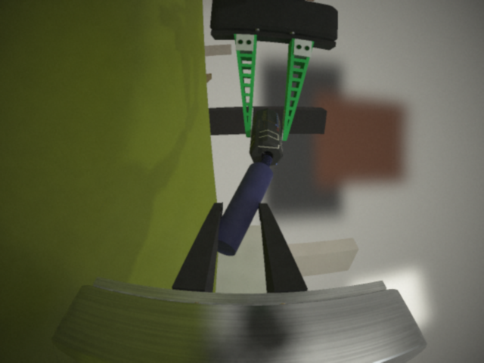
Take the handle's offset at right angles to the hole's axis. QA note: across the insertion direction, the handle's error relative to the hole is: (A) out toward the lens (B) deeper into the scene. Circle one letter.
B
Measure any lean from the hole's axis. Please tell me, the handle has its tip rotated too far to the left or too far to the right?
Too far to the right.
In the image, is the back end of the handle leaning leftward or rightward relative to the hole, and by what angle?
Leftward, 17°
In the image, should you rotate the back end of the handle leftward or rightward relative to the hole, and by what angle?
Rightward, 17°
